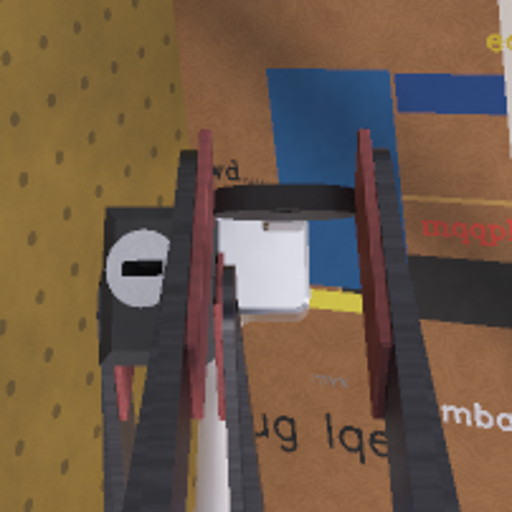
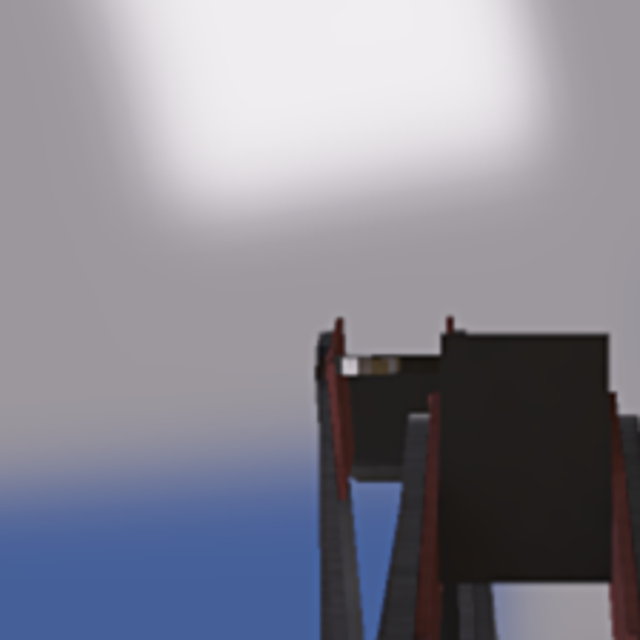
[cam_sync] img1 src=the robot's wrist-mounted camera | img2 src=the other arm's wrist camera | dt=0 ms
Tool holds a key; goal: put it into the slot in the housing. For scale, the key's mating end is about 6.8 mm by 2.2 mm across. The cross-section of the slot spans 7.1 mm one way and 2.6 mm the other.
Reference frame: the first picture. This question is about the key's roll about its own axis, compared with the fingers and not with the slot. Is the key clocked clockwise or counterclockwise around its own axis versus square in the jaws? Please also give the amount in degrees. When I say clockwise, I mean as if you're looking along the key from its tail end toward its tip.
0 degrees
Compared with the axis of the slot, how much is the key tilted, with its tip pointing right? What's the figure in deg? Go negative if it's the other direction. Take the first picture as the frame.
0
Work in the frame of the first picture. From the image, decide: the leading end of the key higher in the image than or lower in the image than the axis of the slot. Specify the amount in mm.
6.8 mm higher
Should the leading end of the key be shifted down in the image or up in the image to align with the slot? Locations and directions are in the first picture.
Down
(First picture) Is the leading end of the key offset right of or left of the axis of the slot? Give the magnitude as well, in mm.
24.1 mm right
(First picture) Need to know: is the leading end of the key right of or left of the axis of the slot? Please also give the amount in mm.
24.1 mm right
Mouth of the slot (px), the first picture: (142, 268)
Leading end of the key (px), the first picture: (281, 225)
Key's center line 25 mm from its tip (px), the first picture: (283, 213)
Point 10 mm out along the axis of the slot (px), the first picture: (135, 265)
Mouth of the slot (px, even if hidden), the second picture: (534, 413)
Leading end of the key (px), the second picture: (364, 366)
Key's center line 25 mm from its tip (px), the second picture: (381, 364)
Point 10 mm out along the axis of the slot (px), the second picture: (533, 410)
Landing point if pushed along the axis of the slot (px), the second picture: (361, 366)
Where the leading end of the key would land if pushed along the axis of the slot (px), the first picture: (281, 227)
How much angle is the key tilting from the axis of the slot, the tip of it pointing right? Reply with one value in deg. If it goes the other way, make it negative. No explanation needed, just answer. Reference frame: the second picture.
0
